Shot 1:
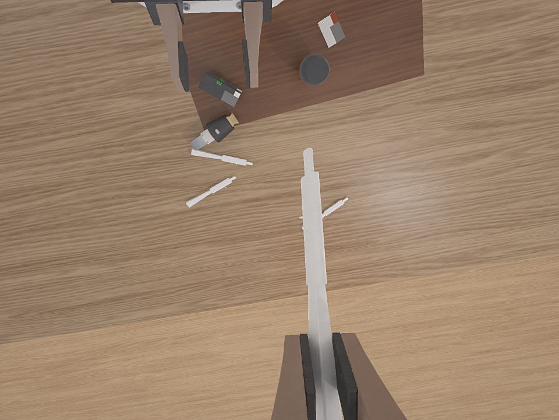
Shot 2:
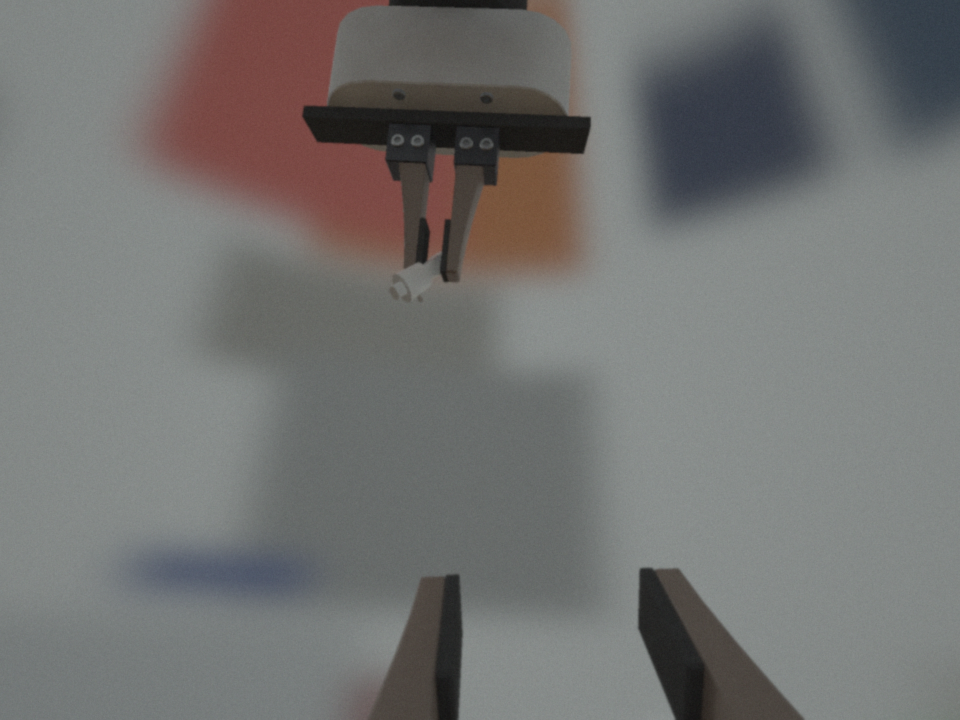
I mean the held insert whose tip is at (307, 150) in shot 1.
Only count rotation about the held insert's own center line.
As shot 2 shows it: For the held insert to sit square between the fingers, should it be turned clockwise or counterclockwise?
Clockwise
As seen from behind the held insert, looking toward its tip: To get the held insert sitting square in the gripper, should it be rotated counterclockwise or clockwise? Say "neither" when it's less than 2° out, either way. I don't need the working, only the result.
Counterclockwise
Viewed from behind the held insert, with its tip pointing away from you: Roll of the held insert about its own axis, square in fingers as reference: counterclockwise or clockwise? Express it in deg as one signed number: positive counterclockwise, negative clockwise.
-31
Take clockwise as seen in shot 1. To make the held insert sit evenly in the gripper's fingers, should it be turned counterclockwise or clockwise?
Counterclockwise
